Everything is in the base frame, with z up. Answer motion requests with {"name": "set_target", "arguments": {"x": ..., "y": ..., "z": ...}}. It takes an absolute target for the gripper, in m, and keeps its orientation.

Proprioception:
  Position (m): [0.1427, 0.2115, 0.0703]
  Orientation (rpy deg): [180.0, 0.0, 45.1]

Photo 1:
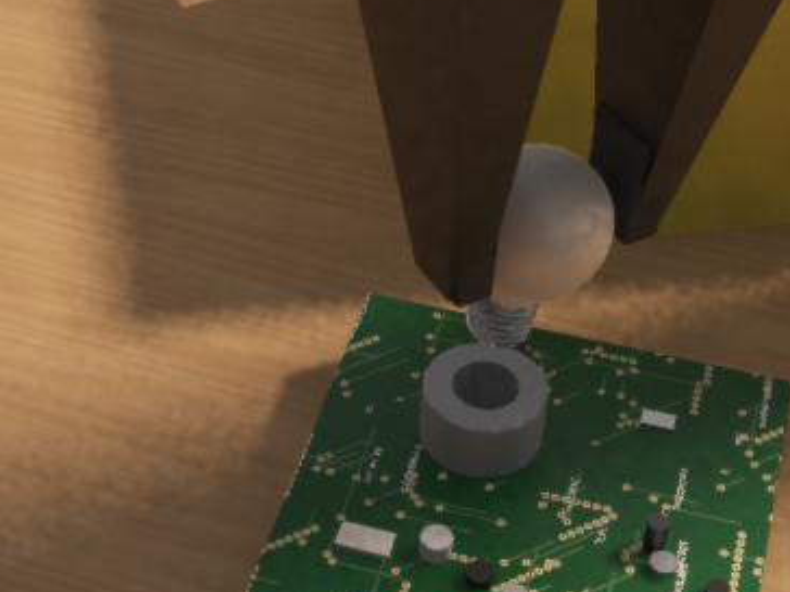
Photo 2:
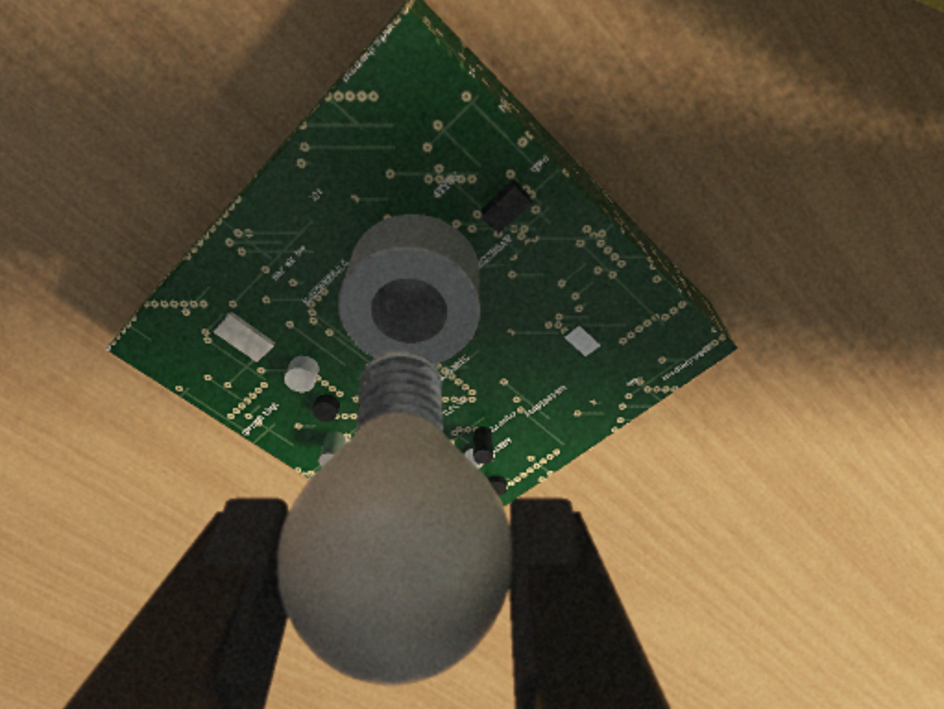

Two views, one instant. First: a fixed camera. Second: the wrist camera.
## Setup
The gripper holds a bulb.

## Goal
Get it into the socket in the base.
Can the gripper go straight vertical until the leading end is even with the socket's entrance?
{"name": "set_target", "arguments": {"x": 0.1427, "y": 0.2115, "z": 0.0537}}
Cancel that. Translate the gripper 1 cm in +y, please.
{"name": "set_target", "arguments": {"x": 0.1427, "y": 0.2215, "z": 0.0703}}
